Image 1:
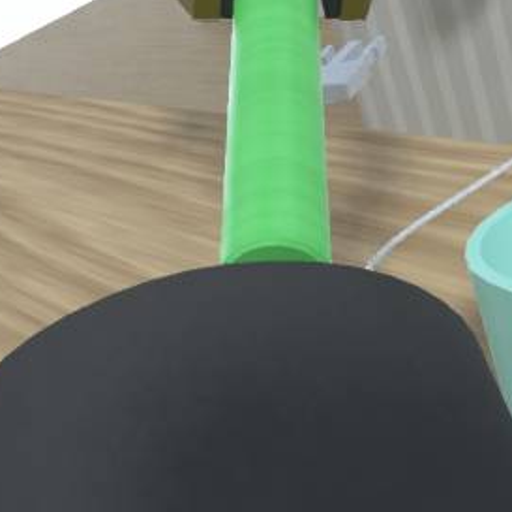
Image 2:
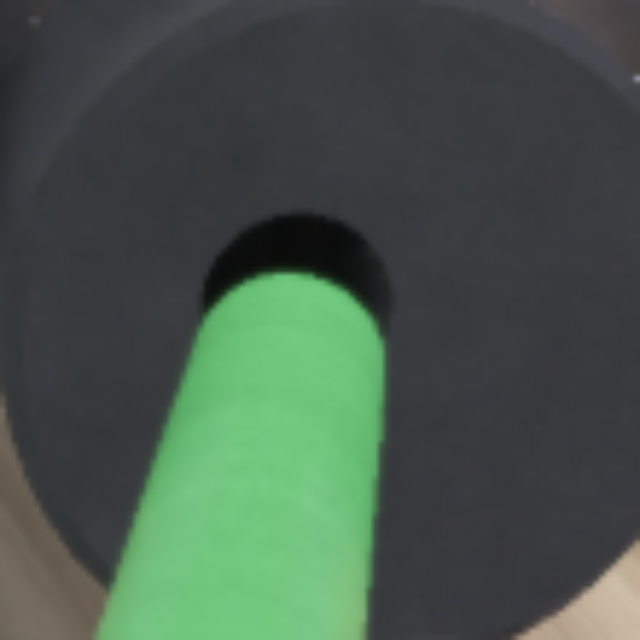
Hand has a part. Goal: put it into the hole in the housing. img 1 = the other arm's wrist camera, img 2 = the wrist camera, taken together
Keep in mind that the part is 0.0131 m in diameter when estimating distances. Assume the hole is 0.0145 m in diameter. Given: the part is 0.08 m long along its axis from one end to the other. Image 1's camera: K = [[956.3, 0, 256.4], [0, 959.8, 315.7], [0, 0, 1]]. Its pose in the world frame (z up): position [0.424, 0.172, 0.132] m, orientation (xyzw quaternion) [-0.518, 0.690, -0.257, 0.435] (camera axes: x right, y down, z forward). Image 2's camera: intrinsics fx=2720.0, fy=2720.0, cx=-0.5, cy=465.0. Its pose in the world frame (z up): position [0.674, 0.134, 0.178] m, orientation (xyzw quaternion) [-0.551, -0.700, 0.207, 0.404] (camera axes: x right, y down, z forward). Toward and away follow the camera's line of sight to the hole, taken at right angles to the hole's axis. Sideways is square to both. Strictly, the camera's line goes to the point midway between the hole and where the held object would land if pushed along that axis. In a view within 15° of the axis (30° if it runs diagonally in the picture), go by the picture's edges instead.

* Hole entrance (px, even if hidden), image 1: (279, 412)
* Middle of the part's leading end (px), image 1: (275, 282)
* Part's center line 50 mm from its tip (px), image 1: (275, 36)
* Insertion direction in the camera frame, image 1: [0.20, 0.74, -0.64]
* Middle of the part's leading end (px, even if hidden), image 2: (288, 365)
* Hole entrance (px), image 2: (296, 307)
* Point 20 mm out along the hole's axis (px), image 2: (343, 382)
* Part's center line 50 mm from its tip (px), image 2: (235, 625)
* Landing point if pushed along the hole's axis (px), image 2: (251, 301)
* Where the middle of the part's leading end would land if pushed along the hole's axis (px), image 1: (311, 405)
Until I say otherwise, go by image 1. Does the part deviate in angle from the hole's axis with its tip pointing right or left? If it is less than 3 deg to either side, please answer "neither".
Left
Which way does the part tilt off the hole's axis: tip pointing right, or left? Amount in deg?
Left, 11.9 deg
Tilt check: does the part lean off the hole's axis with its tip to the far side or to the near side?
Near side
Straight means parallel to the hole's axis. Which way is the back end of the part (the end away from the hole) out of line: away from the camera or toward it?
Away from the camera
